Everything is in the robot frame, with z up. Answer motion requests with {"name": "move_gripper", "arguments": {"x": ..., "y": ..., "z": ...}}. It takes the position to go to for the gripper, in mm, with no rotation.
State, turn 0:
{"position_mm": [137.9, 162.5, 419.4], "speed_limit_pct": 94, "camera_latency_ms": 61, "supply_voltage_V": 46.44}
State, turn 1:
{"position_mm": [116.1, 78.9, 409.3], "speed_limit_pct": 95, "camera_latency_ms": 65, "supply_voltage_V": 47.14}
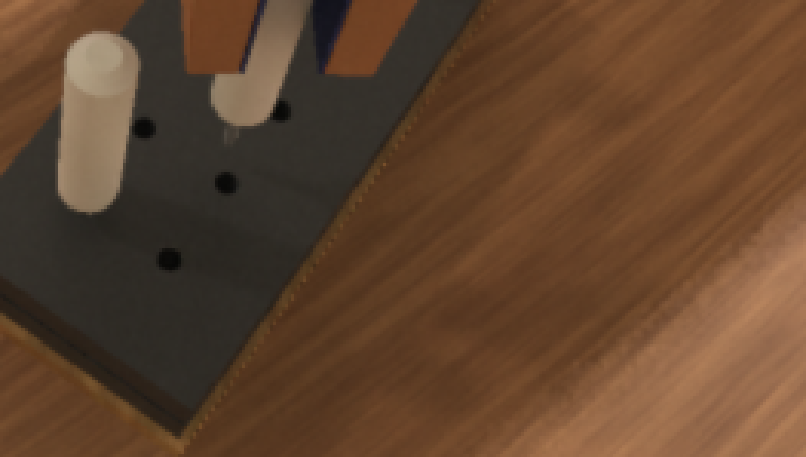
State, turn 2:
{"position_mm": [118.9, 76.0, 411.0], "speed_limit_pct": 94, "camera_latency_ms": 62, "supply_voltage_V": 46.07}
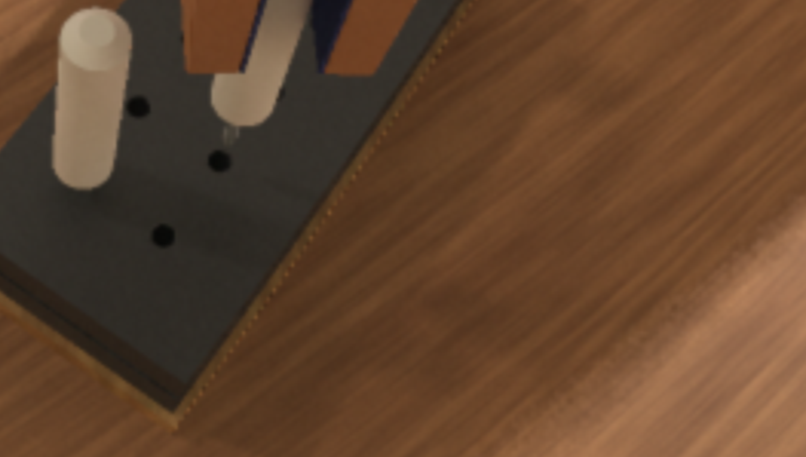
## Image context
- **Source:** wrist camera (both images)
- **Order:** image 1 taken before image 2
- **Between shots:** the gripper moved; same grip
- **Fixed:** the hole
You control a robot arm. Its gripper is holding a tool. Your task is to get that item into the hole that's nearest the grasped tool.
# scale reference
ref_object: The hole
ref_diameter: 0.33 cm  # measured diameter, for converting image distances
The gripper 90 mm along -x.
{"name": "move_gripper", "arguments": {"x": 28.9, "y": 76.0, "z": 411.0}}
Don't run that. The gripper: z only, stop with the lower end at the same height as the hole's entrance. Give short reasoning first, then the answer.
Now at [118.9, 76.0, 411.0]
Move by [0.0, 0.0, -6.2]
x: 118.9 + 0.0 = 118.9
y: 76.0 + 0.0 = 76.0
z: 411.0 - 6.2 = 404.8
=> {"name": "move_gripper", "arguments": {"x": 118.9, "y": 76.0, "z": 404.8}}
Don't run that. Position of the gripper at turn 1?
[116.1, 78.9, 409.3]
